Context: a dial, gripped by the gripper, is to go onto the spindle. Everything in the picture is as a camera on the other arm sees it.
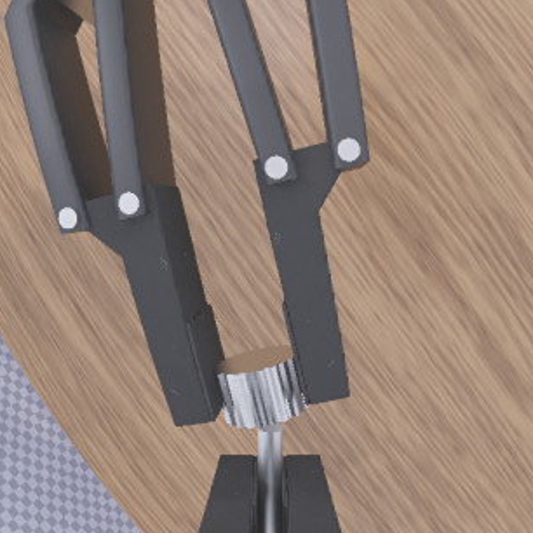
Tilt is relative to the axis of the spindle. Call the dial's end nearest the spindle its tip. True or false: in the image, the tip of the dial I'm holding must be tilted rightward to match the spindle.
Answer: False

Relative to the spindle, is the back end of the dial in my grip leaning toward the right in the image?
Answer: No

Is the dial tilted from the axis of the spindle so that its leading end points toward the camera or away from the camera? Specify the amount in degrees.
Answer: Toward, 1°

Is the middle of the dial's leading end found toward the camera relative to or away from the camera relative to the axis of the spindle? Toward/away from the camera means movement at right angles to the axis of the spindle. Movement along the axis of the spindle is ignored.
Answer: Away

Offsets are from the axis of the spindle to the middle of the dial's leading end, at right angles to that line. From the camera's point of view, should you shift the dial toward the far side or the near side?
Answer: The near side

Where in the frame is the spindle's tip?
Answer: (270, 427)

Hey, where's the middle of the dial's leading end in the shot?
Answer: (268, 409)

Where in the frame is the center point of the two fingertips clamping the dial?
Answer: (265, 396)

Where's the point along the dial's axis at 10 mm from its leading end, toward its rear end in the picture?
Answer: (258, 371)

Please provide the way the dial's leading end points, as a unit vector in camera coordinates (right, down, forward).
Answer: [0.23, 0.97, -0.07]

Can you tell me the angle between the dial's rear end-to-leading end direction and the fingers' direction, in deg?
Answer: 0°

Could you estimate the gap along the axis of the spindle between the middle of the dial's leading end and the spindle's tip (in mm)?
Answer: 3.1 mm

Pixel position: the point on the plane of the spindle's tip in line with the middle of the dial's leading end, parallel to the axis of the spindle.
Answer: (268, 421)

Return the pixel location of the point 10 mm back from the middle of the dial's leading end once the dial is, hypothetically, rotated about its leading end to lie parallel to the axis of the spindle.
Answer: (268, 370)

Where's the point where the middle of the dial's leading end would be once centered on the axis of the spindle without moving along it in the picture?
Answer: (270, 415)
